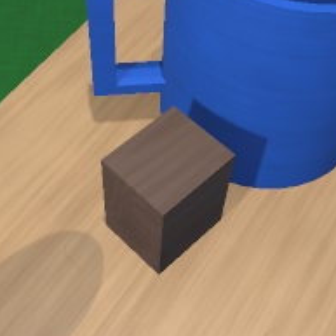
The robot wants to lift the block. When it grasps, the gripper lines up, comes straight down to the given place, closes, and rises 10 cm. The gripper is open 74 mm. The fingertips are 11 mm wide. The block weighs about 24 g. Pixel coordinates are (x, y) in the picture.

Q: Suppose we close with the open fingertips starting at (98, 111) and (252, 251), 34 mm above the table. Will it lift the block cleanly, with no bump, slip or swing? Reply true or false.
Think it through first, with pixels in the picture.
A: Way in: clear.
The fingers overlap it by 8 mm from their tips.
Width at the pads: 27 mm
Once gripped, the pads press on it head-on.
Weight: about 24 g
Center of mass: (166, 192), 1 mm horizontally from the middle of where it's gripped
The pads can hold that.
Answer: true
